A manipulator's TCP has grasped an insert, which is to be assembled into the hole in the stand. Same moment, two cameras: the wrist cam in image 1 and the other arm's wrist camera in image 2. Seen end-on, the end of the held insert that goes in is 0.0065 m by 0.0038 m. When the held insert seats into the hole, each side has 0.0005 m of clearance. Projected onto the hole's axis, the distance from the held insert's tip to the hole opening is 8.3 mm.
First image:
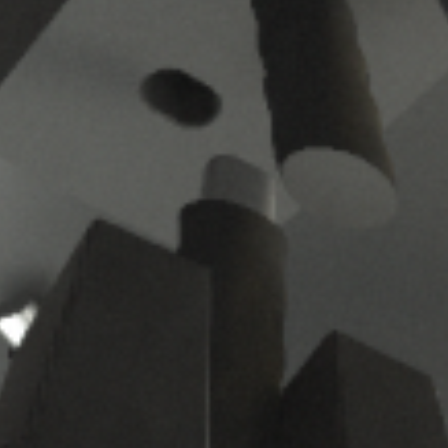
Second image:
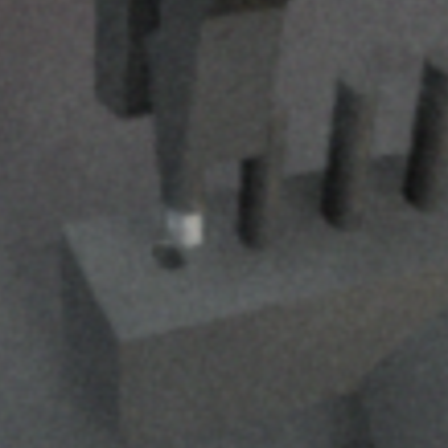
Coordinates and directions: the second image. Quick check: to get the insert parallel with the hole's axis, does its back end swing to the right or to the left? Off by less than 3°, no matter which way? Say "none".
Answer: Right

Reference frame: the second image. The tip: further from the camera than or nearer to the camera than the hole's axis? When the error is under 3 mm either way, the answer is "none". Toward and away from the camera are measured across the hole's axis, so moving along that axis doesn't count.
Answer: Nearer

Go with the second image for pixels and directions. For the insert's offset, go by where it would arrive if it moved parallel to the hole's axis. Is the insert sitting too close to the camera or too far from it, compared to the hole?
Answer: Too close

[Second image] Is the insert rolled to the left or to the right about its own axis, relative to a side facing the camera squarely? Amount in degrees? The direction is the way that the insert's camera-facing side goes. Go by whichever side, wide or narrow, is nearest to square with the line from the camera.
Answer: Hard to tell from this view: probably between 10.0° right and 49.0° right. A closer look or another angle would help.

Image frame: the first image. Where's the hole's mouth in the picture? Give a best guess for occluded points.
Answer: (180, 98)

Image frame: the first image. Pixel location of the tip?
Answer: (238, 177)

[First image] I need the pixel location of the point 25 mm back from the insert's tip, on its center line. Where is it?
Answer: (221, 397)

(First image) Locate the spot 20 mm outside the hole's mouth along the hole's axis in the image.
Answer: (189, 247)

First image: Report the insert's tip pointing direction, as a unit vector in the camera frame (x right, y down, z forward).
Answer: [0.05, -0.77, 0.63]

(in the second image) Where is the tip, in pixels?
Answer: (186, 235)

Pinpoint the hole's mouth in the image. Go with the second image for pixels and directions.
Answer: (168, 255)

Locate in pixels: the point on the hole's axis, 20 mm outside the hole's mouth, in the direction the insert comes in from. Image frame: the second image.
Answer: (171, 161)

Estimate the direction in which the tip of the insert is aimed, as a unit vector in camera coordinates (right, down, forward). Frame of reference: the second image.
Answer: [0.15, 0.81, 0.56]

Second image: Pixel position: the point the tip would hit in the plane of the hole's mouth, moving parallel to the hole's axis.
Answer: (184, 273)

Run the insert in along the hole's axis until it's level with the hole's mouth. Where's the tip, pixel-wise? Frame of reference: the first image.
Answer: (232, 120)
